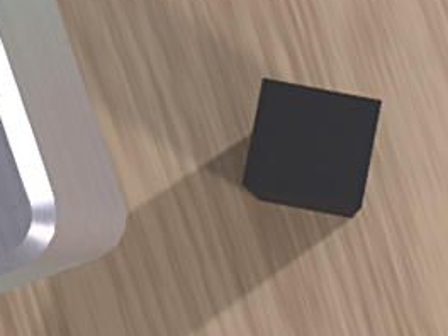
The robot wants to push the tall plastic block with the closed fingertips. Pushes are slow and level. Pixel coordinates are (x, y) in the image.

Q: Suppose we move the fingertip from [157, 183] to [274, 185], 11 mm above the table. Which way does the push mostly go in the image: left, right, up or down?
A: right

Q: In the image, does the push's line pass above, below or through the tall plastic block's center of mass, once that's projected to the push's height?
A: Below it

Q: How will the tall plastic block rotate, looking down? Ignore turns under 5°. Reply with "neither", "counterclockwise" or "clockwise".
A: counterclockwise
